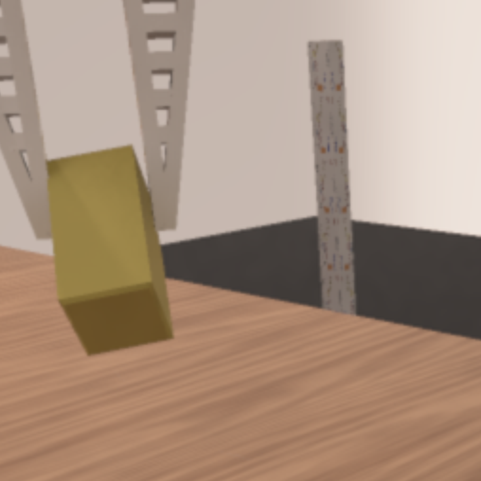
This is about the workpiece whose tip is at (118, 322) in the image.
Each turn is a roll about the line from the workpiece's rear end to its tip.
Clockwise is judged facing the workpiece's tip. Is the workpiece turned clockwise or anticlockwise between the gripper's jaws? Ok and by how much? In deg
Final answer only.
10° anticlockwise
